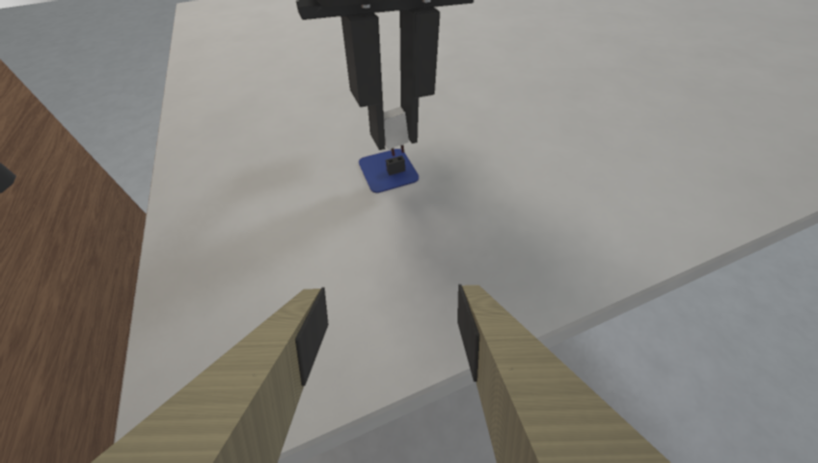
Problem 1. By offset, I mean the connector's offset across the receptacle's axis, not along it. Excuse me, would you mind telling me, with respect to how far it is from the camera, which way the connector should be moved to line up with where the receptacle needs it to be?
Farther from the camera

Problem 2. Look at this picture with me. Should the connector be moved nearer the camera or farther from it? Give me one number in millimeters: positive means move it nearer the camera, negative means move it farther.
-8.4 mm

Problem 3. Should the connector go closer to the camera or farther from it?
Farther

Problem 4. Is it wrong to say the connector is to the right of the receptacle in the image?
No

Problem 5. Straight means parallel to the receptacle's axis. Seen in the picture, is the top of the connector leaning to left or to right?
left

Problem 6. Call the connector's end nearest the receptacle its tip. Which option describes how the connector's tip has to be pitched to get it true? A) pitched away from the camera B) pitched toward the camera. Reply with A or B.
B

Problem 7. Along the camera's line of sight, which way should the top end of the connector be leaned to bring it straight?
Away from the camera

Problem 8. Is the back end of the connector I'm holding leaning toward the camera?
Yes.
